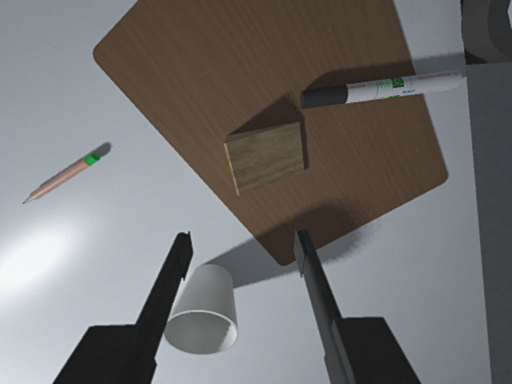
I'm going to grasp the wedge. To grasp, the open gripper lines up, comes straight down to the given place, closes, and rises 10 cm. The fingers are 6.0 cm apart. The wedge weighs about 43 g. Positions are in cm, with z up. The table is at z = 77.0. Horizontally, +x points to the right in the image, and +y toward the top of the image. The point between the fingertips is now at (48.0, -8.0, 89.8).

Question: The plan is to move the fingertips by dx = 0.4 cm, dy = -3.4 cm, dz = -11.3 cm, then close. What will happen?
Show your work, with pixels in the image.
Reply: Open fingertips: (223, 198) and (277, 197)
Their height above the table: 1.4 cm
Way in: clear.
Between the pads: nothing. They close 0.4 cm to the side of it.
Answer: The fingers miss it, and close on air.
